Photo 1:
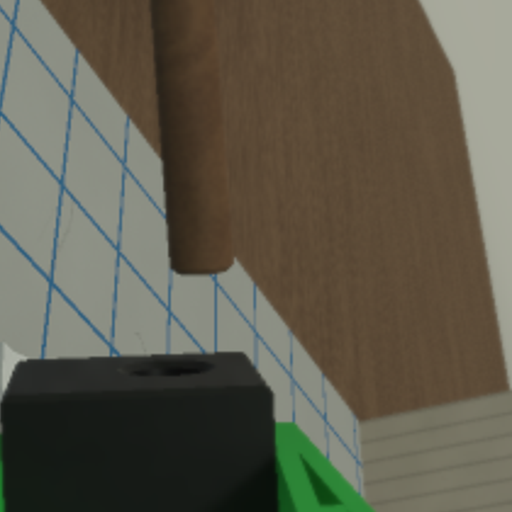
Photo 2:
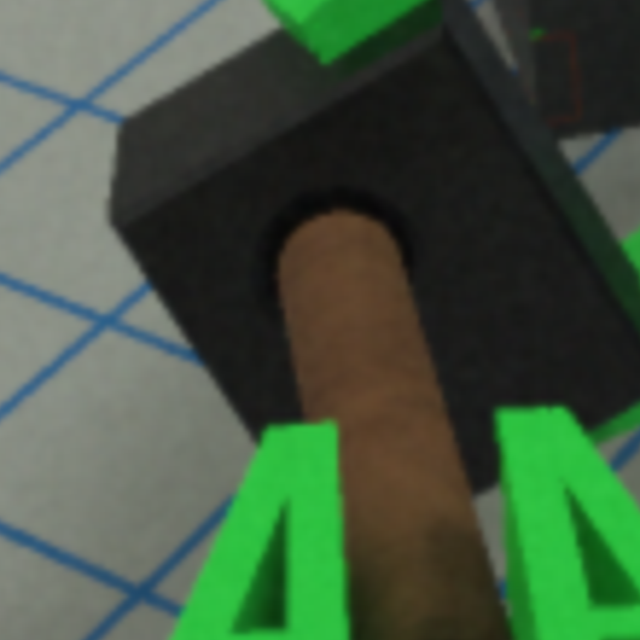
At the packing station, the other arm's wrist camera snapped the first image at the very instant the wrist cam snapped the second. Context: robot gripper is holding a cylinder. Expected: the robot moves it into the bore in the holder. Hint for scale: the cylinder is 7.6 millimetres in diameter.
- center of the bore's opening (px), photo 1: [166, 367]
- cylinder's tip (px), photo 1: [202, 271]
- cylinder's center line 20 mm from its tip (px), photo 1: [189, 102]
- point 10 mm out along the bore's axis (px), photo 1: [163, 283]
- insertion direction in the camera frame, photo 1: [0.04, 1.00, -0.06]
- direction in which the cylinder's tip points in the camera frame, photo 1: [0.07, 1.00, 0.00]
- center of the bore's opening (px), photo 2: [339, 270]
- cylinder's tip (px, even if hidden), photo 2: [338, 267]
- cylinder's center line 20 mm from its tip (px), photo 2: [373, 409]
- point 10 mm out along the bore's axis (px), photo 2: [343, 334]
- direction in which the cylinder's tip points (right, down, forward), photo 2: [-0.10, -0.18, 0.98]
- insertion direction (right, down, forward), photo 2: [-0.03, -0.18, 0.98]
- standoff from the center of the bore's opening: 11.5 mm
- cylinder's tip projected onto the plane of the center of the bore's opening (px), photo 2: [334, 197]
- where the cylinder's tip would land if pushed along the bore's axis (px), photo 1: [206, 369]
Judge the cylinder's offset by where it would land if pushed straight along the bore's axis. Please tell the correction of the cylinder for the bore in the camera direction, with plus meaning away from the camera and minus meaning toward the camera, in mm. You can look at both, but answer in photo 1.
+2.1 mm
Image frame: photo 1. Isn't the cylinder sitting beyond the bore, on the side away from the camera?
No
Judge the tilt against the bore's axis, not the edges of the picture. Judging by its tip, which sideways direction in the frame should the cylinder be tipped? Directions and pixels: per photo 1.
Left
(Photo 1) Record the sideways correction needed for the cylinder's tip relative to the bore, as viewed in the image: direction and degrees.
Left, 1.9°
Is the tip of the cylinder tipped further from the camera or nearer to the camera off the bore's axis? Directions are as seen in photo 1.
further
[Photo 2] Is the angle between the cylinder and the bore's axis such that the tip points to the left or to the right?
left
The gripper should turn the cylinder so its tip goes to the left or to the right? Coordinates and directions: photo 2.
So the tip goes to the right.
